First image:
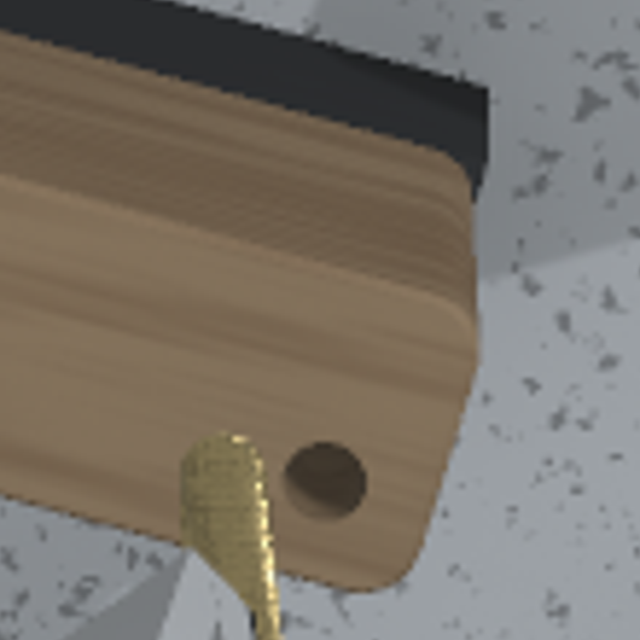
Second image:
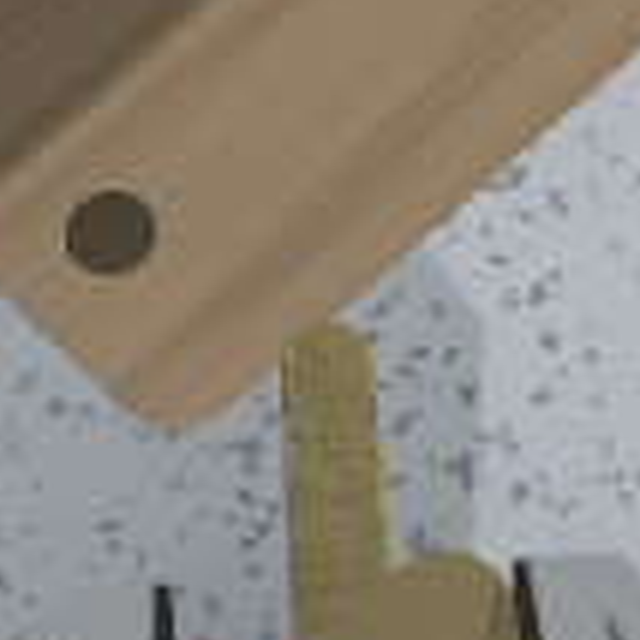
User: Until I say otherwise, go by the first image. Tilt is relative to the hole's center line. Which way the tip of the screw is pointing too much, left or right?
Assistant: It points too much to the left.
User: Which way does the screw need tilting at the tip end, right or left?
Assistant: Right
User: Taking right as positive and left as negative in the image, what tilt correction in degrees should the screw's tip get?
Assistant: 7°
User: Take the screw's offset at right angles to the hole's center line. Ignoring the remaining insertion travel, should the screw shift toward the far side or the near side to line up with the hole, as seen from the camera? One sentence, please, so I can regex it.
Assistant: It should shift toward the far side.
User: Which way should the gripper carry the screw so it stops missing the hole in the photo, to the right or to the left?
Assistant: It should carry it to the right.
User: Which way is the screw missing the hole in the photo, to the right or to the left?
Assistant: It's missing it to the left.
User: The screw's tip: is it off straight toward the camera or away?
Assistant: Toward, by 6°.
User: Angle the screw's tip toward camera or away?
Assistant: away
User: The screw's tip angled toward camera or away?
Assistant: toward
